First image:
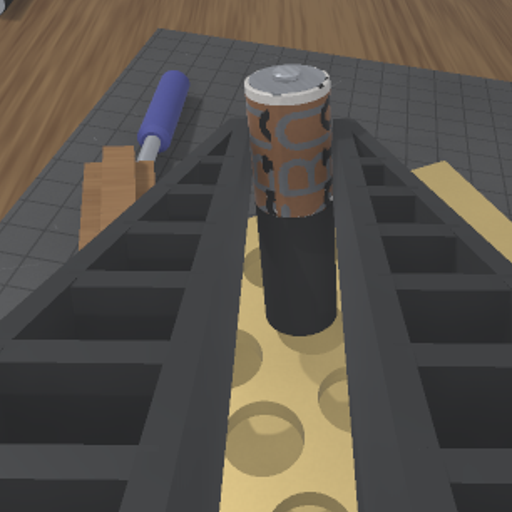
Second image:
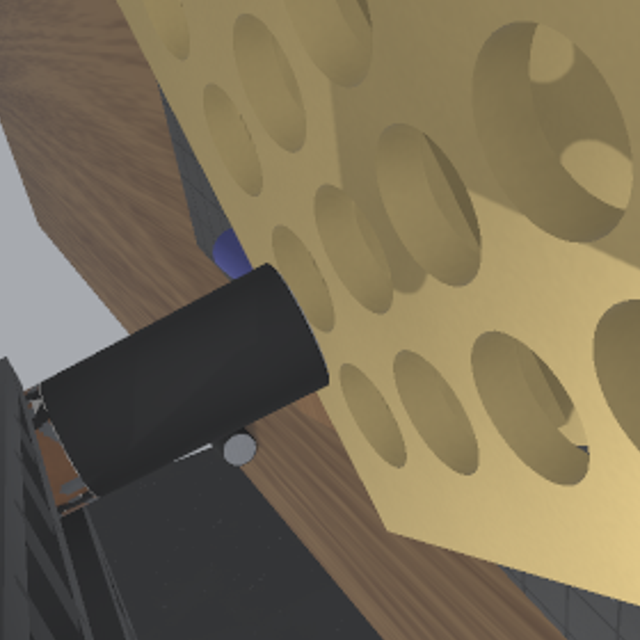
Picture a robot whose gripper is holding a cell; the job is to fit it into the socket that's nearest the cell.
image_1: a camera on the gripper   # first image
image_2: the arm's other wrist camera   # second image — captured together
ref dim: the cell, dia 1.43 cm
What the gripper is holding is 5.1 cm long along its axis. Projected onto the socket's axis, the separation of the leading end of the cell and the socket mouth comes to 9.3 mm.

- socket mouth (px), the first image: (311, 325)
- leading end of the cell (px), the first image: (301, 313)
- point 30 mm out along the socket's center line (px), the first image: (315, 219)
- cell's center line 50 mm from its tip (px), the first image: (286, 77)
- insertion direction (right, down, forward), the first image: [-0.01, 0.81, 0.59]
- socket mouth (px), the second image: (352, 250)
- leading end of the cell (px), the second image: (299, 322)
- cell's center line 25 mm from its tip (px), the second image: (87, 431)
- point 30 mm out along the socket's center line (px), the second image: (103, 381)
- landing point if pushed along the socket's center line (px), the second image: (380, 280)
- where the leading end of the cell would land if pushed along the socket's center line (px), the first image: (300, 343)
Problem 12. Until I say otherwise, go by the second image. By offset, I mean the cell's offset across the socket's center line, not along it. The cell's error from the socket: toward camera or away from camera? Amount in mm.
Toward camera, 3 mm.
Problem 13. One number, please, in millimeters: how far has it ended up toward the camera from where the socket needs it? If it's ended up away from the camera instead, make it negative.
+3 mm
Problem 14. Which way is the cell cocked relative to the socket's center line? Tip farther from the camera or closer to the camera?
closer
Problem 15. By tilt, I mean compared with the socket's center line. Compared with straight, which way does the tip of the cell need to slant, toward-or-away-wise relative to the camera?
Away from the camera
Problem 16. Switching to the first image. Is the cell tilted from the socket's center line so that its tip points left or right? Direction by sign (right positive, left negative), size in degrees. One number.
4
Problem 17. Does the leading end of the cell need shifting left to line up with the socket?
no
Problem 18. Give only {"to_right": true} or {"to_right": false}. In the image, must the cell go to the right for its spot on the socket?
{"to_right": true}
